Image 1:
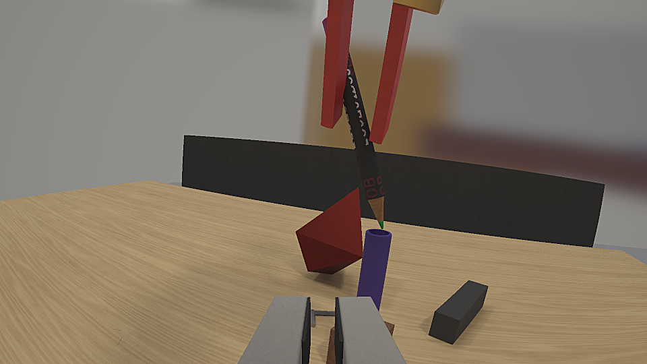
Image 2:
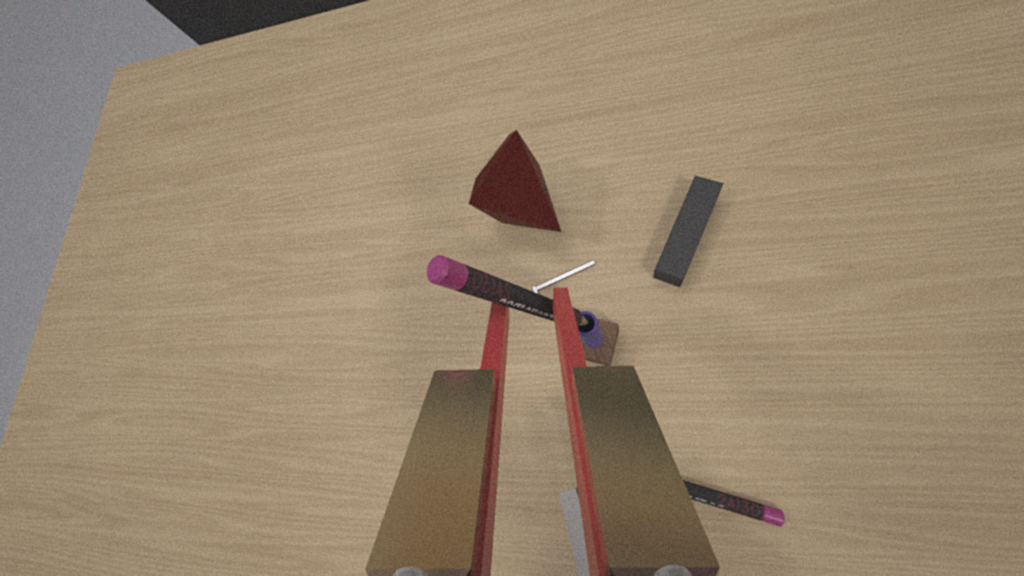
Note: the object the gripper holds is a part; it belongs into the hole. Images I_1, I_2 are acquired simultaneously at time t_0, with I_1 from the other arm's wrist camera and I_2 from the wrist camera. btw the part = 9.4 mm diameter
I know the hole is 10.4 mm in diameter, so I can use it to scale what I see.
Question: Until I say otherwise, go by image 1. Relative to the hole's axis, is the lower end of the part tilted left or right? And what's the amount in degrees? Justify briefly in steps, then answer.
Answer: Lower end at [382, 228]
50 mm back along its center line: [359, 129]
If it were straight, that would be at [394, 126]
The difference has a component of 34.3 px left
At about 2.07 px/mm, that's 34.3 / 2.07 = 16.6 mm
Its top leans asin(16.6 / 50) = 19° that way, so its lower end points right
Answer: 19° right

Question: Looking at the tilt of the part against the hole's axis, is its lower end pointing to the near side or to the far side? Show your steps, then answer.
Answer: If it were straight, the part would be seen about 75° from end-on
It's seen about 78° from end-on
Its top leans 78 - 75 = 3° to the far side, so its lower end points to the near side
Answer: near side

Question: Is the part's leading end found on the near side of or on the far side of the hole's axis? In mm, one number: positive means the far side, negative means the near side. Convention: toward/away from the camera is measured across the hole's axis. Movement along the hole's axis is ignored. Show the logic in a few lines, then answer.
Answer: Lower end at [382, 228], hole at [378, 232]
Gap along the axis ≈ 2.0 mm
Pushed straight in, it lands at [381, 232]
Its miss has a component of 0.2 px to the near side
Scale that way ≈ 0.53 px/mm
Offset = 0.2 / 0.53 = 0.4 mm
Answer: -0.4

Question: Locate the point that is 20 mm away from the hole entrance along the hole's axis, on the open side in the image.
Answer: [384, 192]

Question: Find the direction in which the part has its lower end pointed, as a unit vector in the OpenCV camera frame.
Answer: [0.23, 0.97, 0.02]

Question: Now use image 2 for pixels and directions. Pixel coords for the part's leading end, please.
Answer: [587, 322]

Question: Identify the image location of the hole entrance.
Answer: [584, 323]

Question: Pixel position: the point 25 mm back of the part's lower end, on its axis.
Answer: [565, 314]

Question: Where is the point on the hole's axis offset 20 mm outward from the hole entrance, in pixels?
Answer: [580, 315]

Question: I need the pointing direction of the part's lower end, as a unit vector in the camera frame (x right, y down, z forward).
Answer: [0.56, 0.22, 0.80]

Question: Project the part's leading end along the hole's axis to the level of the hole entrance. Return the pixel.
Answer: [587, 323]

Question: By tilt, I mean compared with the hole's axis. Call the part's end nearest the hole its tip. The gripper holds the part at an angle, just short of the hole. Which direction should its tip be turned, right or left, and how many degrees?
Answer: Left, 19 degrees
